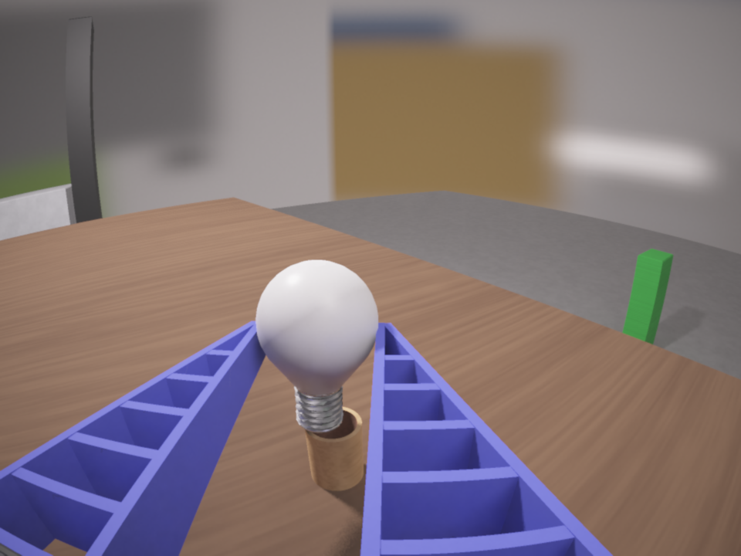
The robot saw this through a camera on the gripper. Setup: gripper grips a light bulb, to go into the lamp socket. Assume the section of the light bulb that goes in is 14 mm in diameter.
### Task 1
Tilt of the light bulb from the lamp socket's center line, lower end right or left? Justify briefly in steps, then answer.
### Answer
Lower end at x=319, y=419
30 mm back along its center line: x=317, y=329
If it were straight, that would be at x=311, y=329
The difference has a component of 5.8 px right
At about 3.8 px/mm, that's 5.8 / 3.8 = 1.5 mm
Its back end leans asin(1.5 / 30) = 3° that way, so its lower end points left
=> Left
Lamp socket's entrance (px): x=333, y=423
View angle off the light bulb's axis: 51 deg
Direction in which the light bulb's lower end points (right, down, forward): [-0.04, 0.94, 0.33]
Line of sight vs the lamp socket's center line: 51 deg
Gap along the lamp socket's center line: 1.5 mm
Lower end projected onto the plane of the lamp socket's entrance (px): x=320, y=422
